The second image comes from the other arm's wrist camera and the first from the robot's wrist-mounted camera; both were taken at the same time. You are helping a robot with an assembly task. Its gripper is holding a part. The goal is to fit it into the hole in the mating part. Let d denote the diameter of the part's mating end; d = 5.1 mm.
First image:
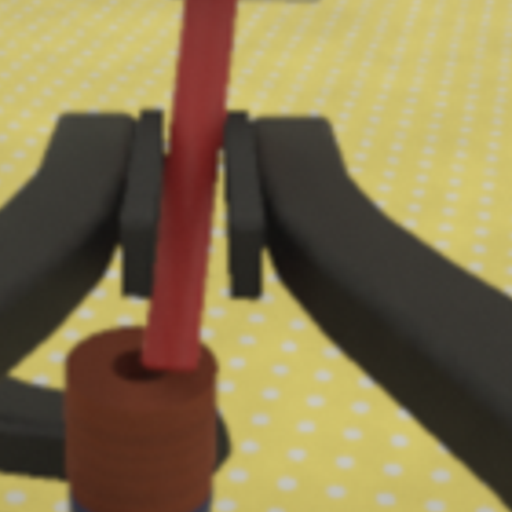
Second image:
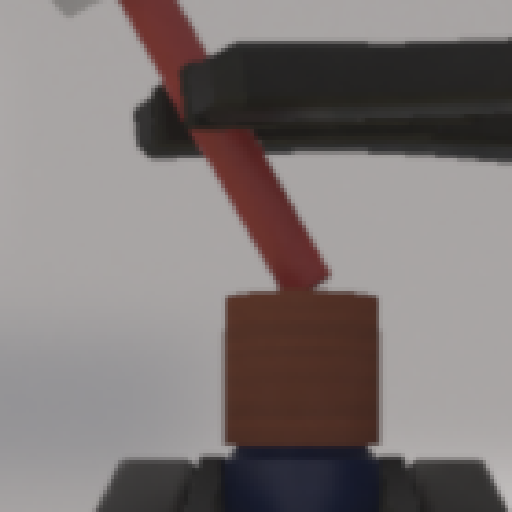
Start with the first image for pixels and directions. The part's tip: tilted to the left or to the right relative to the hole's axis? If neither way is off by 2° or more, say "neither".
left
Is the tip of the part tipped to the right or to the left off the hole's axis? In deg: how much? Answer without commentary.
5.9° left
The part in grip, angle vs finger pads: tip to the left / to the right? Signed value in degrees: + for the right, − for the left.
-5.6
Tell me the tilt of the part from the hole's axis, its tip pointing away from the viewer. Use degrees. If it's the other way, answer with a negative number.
-29.8
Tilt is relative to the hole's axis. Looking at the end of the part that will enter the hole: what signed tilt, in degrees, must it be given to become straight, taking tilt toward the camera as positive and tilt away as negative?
-29.8°
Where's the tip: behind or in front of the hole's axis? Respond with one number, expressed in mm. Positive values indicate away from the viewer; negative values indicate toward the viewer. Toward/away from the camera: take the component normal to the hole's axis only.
-2.1
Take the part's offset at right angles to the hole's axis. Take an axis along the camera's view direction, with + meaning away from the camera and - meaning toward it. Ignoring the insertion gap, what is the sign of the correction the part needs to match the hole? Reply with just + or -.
+
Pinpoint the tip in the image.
[168, 368]
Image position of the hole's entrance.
[141, 365]
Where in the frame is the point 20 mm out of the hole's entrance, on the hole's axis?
[142, 170]
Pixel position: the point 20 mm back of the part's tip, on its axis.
[194, 149]
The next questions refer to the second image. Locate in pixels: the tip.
[309, 289]
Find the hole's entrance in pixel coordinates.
[302, 298]
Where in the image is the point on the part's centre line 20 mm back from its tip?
[206, 104]
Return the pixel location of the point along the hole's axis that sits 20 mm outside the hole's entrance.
[302, 86]
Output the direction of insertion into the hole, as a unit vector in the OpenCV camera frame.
[0.00, 1.00, -0.06]
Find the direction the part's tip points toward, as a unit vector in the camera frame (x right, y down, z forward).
[0.49, 0.87, 0.08]
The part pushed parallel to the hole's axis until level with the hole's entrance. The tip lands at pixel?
[309, 302]
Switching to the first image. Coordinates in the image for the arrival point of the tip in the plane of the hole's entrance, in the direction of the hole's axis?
[168, 379]
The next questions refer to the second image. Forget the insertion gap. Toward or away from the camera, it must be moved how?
Toward the camera
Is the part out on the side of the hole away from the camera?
Yes
